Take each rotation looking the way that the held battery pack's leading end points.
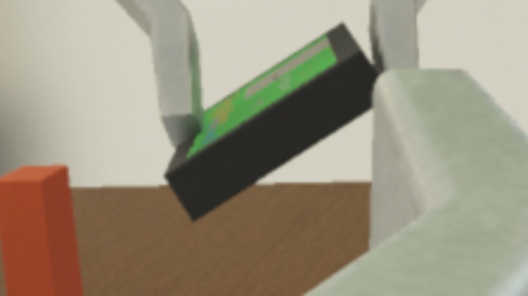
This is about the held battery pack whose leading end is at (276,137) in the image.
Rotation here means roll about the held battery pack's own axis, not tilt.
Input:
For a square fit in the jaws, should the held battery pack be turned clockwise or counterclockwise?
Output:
Counterclockwise
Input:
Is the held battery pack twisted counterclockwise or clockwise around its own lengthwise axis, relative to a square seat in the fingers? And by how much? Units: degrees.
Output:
28 degrees clockwise
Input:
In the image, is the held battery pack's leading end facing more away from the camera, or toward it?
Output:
Toward
